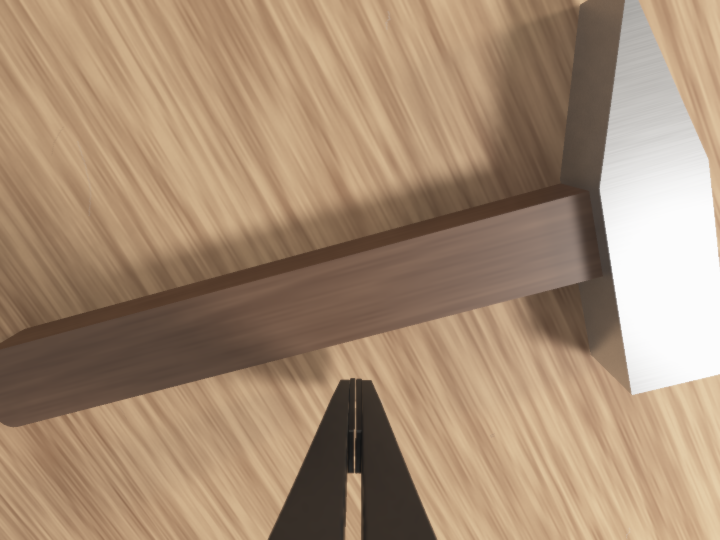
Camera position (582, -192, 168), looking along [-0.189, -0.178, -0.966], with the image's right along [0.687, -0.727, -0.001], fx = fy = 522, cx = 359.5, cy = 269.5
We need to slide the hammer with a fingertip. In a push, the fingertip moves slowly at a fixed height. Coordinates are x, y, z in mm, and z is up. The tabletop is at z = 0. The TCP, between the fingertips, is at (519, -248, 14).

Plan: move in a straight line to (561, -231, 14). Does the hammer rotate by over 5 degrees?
Yes

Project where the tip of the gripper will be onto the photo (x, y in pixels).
(408, 271)

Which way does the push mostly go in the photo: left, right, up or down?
up

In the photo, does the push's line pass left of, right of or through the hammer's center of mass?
Left of it

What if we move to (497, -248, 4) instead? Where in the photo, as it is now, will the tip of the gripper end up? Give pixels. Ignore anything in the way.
(312, 424)

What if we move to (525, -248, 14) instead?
(366, 386)

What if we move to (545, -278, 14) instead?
(475, 402)
